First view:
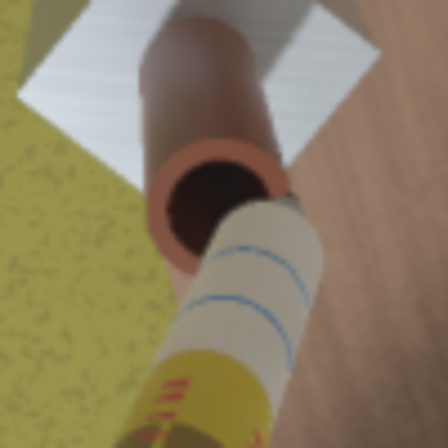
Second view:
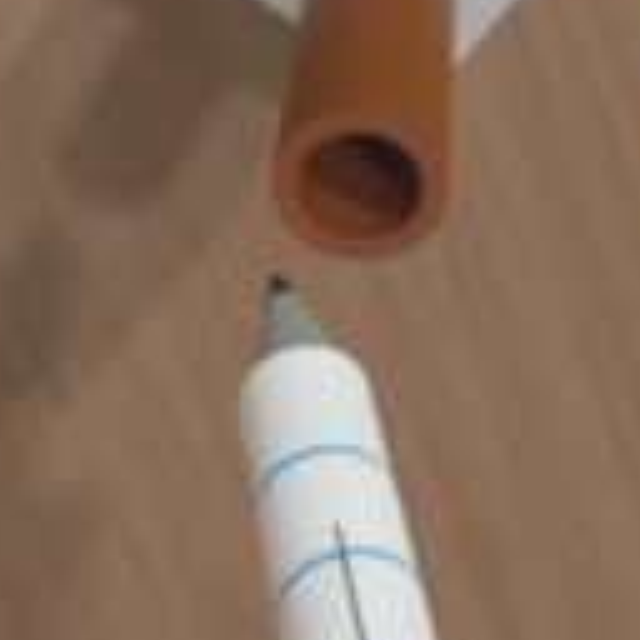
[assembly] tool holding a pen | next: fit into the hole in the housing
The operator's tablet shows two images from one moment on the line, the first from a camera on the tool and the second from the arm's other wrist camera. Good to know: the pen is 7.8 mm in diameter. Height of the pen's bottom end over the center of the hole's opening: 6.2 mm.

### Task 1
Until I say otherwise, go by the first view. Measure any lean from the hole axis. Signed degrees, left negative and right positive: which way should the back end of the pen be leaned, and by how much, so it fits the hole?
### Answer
+11.6°
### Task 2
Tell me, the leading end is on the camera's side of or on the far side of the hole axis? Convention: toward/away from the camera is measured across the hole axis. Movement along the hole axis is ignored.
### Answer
camera's side
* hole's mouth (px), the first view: (219, 210)
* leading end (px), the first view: (291, 197)
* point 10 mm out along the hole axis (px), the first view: (226, 253)
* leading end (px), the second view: (277, 278)
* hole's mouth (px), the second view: (359, 186)
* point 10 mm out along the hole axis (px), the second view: (350, 271)
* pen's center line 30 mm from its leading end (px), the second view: (344, 586)
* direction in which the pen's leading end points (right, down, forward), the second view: [-0.20, -0.52, 0.83]
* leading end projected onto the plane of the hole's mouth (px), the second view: (285, 226)
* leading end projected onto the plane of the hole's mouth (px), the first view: (284, 172)
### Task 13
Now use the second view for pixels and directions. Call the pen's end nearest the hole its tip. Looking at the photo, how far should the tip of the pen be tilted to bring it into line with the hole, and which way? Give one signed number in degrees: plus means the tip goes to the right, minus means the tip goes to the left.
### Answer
11.6°
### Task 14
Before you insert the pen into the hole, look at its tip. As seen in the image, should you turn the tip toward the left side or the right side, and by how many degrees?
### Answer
The right side, 11.6 degrees
